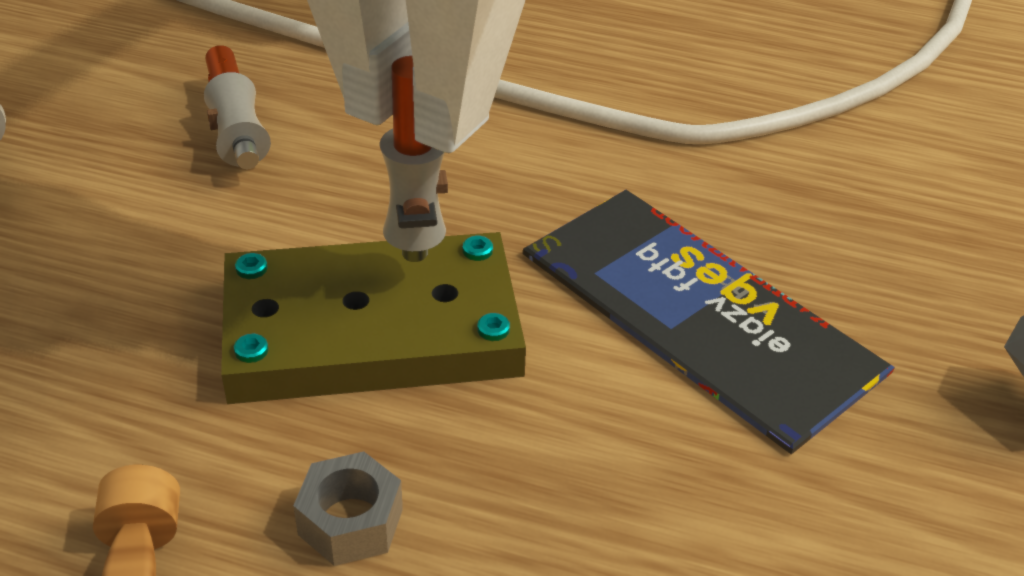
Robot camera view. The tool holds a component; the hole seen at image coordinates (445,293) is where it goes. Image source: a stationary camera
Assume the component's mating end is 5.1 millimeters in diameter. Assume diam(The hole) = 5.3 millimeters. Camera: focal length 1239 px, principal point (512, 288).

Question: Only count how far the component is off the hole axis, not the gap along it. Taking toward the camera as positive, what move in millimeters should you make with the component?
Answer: 5 mm
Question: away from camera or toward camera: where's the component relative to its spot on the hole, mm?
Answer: away from camera, 5 mm
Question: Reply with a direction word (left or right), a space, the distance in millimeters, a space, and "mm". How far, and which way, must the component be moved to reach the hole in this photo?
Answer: right 6 mm
